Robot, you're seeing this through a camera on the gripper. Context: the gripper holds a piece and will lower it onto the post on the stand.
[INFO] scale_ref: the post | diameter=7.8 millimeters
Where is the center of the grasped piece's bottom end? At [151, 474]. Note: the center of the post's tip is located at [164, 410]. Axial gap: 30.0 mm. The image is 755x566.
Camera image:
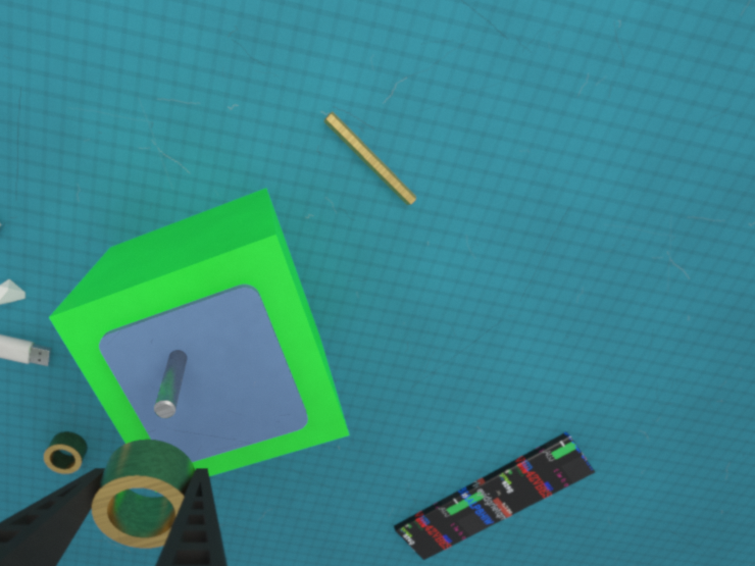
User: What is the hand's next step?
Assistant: It's lined up and straight, so push it straight on.
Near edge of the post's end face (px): [166, 403]
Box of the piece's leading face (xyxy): [106, 438, 195, 506]
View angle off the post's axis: 38°
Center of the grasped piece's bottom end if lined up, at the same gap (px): [148, 472]
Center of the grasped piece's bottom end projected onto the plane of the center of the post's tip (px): [166, 411]
